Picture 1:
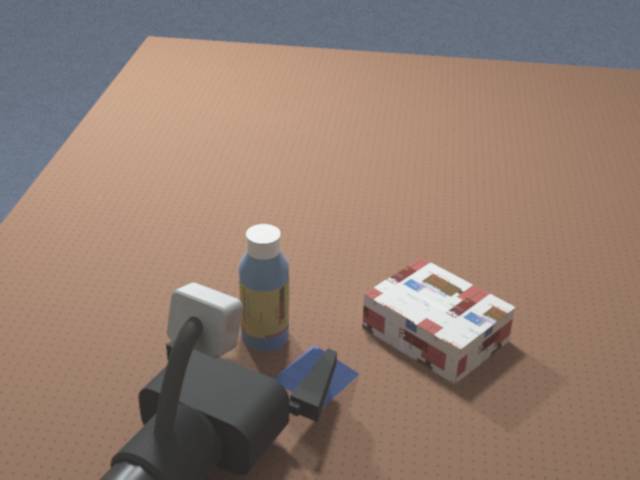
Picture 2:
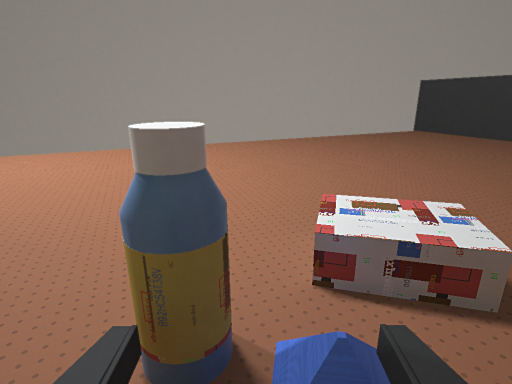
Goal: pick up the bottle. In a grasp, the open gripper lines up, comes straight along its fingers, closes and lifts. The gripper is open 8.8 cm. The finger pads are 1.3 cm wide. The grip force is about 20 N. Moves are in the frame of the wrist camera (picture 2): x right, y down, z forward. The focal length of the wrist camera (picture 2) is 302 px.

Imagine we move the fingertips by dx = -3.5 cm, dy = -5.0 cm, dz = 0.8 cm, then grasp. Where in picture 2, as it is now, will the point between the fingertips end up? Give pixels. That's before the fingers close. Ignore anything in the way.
(170, 202)

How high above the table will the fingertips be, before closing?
7.9 cm

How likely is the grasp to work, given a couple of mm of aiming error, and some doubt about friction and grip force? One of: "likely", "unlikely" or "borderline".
likely

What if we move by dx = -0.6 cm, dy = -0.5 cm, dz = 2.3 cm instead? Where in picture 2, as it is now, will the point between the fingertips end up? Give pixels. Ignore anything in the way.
(245, 301)

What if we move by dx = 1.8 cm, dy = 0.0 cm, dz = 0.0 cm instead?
(306, 338)
